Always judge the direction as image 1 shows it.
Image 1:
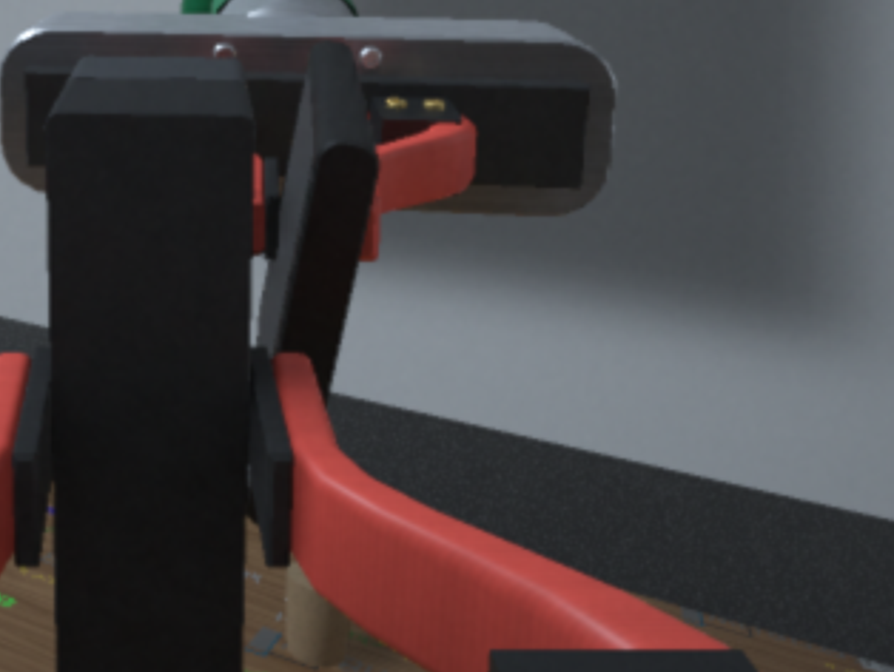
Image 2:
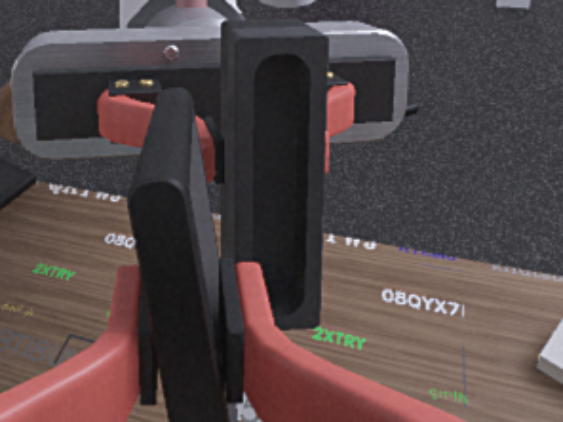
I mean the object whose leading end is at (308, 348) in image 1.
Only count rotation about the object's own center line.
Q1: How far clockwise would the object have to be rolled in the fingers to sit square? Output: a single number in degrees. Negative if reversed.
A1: -9
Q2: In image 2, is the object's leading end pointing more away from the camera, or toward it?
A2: Away
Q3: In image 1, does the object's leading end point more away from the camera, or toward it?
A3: Toward
